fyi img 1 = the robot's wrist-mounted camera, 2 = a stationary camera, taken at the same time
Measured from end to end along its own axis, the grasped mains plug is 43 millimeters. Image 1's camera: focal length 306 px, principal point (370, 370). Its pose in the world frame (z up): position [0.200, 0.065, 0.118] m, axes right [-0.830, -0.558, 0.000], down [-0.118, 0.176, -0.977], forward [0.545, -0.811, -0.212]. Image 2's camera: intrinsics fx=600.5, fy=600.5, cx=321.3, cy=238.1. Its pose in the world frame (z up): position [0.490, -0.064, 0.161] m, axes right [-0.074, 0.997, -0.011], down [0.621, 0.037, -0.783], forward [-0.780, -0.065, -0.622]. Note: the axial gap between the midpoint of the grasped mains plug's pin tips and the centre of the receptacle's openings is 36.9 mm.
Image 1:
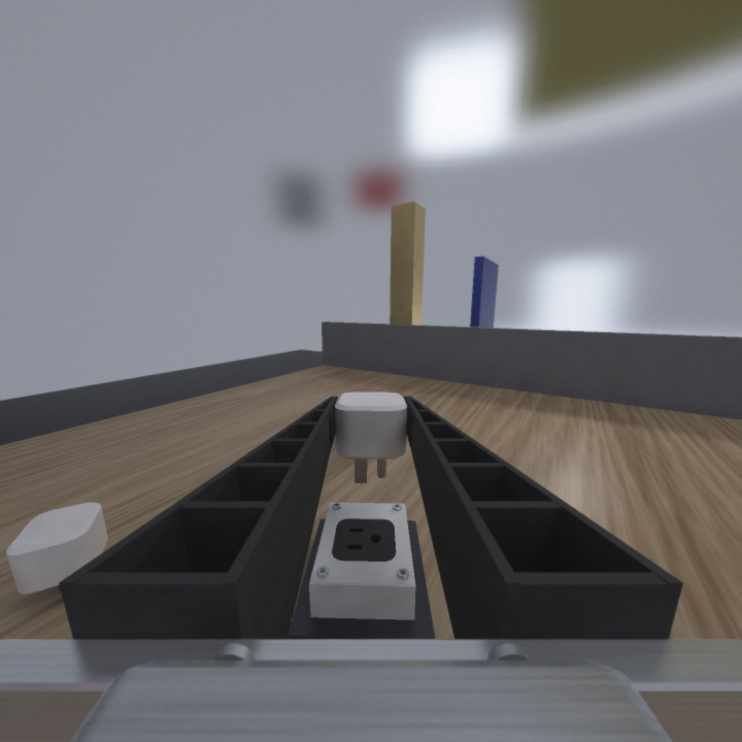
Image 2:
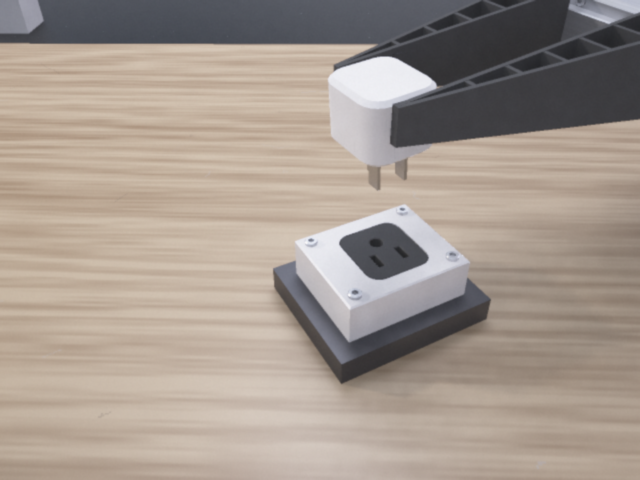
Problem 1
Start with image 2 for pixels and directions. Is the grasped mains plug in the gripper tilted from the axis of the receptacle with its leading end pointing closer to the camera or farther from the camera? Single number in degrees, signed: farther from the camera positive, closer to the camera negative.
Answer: +2

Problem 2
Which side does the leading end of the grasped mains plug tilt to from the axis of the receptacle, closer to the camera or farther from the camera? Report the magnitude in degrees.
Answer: farther, 2 deg

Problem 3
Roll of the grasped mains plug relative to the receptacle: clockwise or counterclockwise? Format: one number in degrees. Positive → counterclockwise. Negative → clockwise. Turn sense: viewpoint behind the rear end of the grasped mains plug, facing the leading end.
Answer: +2

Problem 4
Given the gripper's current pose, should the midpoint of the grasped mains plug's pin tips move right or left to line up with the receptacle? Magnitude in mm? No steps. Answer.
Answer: right, 3.0 mm

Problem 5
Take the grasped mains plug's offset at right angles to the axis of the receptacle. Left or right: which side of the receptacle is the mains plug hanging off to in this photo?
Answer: left

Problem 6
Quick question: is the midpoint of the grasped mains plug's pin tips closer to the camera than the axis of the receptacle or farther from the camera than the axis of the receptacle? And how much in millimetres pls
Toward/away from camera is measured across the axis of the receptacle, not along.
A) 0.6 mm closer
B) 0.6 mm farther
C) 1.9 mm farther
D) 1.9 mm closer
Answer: C

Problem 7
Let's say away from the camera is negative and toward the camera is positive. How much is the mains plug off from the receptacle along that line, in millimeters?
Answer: -1.9 mm

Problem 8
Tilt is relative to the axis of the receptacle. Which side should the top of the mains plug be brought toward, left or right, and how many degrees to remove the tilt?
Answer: Right, 3°

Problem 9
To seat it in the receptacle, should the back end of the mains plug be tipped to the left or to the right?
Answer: right

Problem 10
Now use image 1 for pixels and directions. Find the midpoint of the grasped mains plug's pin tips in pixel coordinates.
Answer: (370, 476)

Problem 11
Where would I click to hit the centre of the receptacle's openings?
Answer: (364, 538)

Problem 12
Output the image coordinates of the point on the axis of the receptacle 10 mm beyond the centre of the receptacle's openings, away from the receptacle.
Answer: (364, 522)

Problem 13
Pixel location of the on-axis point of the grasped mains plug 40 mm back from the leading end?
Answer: (371, 403)

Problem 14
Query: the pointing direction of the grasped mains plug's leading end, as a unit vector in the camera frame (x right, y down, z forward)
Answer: [0.00, 0.99, 0.16]

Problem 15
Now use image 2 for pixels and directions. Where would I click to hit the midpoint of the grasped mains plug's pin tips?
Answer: (380, 176)

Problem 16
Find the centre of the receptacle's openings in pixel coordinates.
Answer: (383, 249)

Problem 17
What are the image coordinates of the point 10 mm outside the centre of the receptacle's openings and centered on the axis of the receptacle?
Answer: (384, 231)

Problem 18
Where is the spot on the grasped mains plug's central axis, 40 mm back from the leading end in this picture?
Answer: (381, 84)

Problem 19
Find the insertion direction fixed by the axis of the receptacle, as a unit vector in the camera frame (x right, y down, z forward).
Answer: [0.01, 0.78, 0.62]

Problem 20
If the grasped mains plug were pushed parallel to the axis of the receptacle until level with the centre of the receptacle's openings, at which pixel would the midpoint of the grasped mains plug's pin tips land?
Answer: (376, 246)

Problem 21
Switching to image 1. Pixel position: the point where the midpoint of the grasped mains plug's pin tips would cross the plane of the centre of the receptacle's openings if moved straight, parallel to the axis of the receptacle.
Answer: (370, 536)
